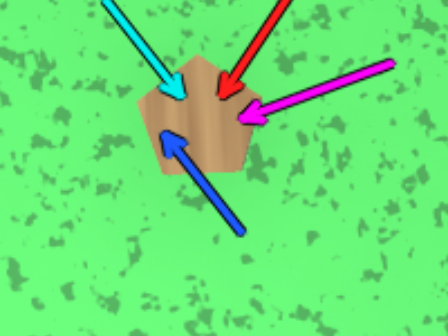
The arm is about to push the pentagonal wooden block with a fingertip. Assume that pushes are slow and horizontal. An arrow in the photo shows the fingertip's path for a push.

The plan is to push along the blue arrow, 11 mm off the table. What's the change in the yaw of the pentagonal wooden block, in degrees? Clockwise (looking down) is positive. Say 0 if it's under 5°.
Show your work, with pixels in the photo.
The push goes from (241, 232) to (165, 135).
In the photo, it goes mostly up.
The center of mass is at (201, 120).
The push's line passes left of the center of mass.
Pushing up, left of the center of mass, turns it clockwise.
Answer: 36
